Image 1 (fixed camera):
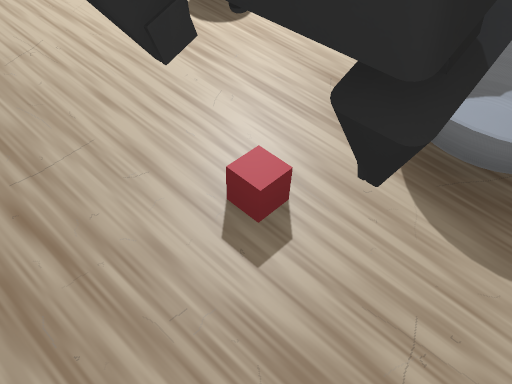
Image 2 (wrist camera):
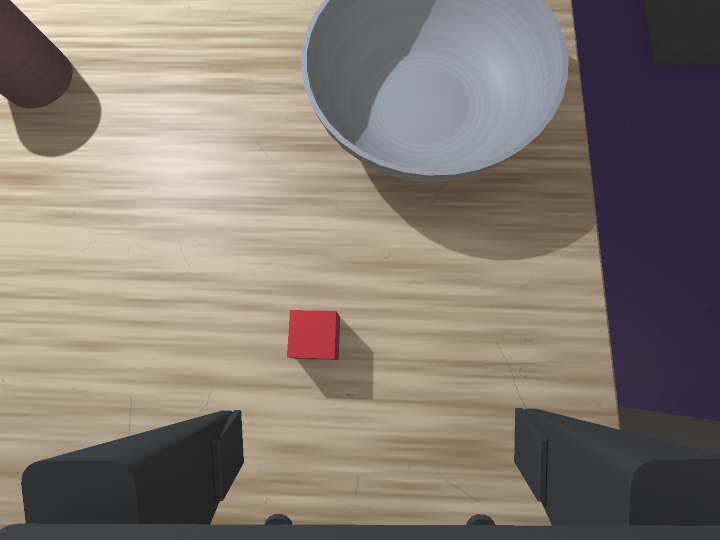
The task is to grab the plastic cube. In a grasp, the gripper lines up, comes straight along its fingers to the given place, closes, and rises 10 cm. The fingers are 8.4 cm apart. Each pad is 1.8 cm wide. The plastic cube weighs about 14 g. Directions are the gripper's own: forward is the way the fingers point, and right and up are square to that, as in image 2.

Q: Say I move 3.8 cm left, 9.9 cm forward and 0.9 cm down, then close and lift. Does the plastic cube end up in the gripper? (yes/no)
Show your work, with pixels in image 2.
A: Open fingertips: [233, 361] and [382, 360]
Their height above the table: 0.8 cm
Way in: clear.
The fingers overlap it by 1.6 cm from their tips.
Width at the pads: 2.4 cm
Once gripped, the pads press on it head-on.
Weight: about 14 g
Center of mass: [315, 335]
The pads can hold that.
Answer: yes
